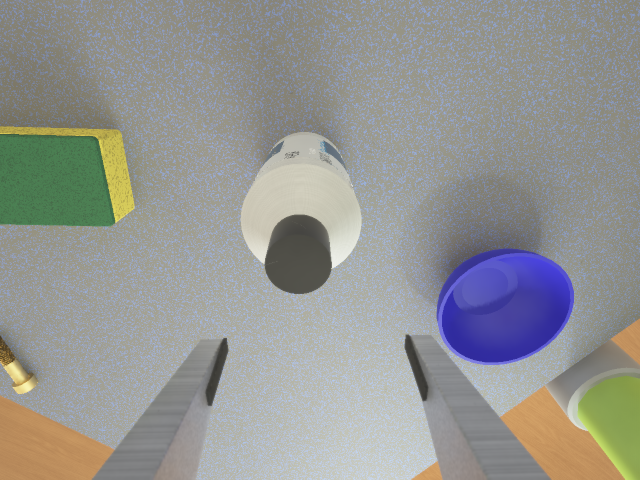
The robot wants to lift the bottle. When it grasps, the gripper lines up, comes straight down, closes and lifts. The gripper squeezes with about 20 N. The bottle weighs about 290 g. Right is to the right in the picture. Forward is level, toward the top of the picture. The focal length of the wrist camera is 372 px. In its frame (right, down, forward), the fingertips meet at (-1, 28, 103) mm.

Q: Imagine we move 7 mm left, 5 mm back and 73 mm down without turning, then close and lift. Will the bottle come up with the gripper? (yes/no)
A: yes

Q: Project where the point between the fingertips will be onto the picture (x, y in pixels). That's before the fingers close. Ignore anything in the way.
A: (300, 247)

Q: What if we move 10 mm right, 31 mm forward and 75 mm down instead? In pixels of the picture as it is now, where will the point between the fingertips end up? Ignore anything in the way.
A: (337, 167)

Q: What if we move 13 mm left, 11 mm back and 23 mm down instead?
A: (277, 323)
